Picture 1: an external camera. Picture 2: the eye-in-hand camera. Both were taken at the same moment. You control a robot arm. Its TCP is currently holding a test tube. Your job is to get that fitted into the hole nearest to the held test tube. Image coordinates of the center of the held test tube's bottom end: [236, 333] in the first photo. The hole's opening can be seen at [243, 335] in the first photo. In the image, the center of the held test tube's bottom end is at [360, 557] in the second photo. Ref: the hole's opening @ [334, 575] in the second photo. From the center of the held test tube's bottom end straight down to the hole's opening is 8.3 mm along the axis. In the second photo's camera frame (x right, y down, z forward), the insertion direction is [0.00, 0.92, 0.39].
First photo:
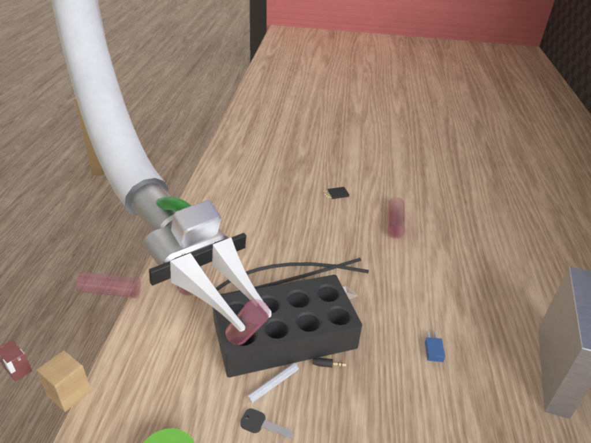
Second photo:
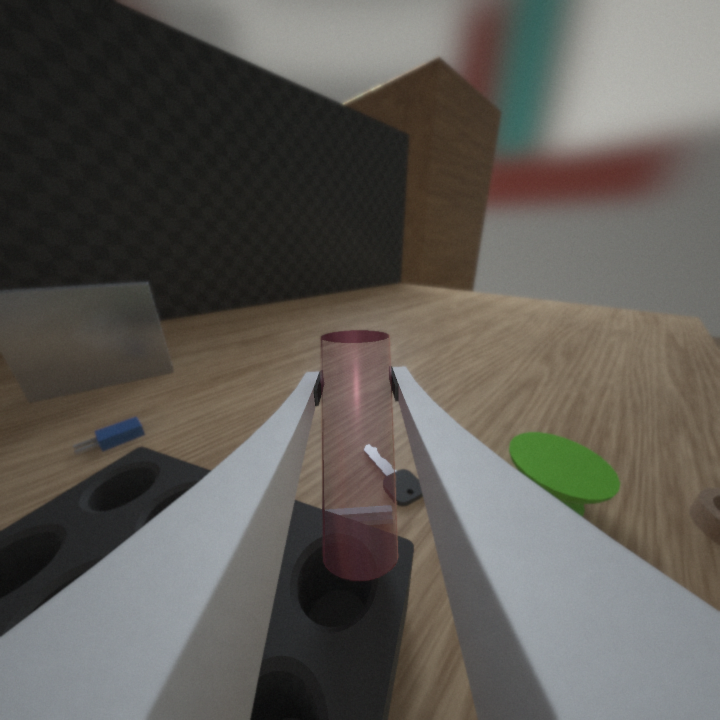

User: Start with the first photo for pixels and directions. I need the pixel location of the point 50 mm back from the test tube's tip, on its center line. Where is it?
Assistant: [251, 318]
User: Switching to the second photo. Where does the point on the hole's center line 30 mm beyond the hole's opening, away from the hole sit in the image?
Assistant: [330, 508]
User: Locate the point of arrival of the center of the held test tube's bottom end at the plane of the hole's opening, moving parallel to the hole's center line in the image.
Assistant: [360, 574]
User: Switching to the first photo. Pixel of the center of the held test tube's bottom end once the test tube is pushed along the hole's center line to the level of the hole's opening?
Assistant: [237, 339]
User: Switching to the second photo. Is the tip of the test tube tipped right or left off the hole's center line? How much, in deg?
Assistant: left, 1 deg
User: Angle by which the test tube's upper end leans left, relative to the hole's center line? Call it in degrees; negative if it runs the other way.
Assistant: -1
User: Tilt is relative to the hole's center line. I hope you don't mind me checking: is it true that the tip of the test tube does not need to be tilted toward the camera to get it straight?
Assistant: Yes
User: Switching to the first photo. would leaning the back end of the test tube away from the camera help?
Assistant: yes
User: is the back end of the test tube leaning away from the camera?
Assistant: no
